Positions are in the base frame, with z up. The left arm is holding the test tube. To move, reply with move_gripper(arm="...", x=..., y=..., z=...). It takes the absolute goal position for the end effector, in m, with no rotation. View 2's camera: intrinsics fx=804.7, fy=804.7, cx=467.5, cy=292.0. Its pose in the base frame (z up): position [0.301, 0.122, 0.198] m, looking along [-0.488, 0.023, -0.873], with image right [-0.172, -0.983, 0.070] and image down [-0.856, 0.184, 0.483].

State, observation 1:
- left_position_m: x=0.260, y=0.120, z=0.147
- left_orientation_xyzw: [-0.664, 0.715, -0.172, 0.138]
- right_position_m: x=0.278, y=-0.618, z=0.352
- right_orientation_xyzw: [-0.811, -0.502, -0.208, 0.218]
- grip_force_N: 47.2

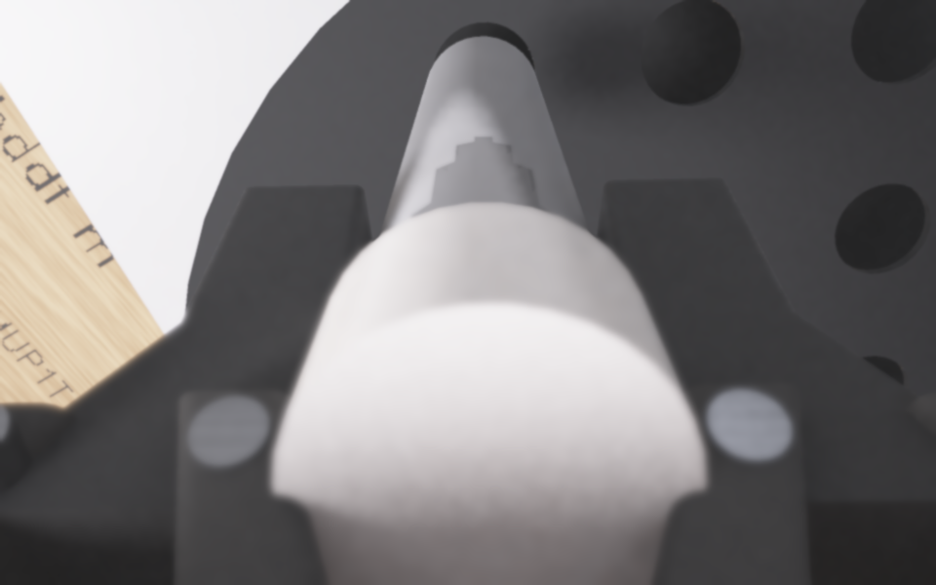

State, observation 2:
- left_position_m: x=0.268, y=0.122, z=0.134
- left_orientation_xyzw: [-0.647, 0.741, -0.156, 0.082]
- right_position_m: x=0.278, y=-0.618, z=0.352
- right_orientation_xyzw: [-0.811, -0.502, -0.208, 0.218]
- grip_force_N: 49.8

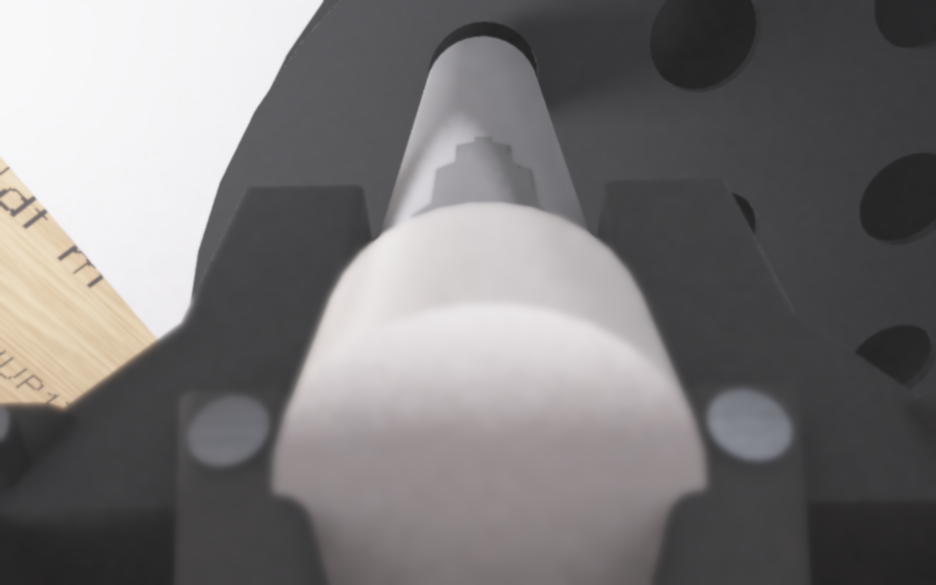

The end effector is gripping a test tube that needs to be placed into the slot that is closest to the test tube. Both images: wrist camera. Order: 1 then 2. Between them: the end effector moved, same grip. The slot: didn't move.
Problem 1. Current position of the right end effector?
x=0.278, y=-0.618, z=0.352
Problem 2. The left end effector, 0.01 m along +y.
move_gripper(arm="left", x=0.268, y=0.132, z=0.134)
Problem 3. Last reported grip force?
49.8 N
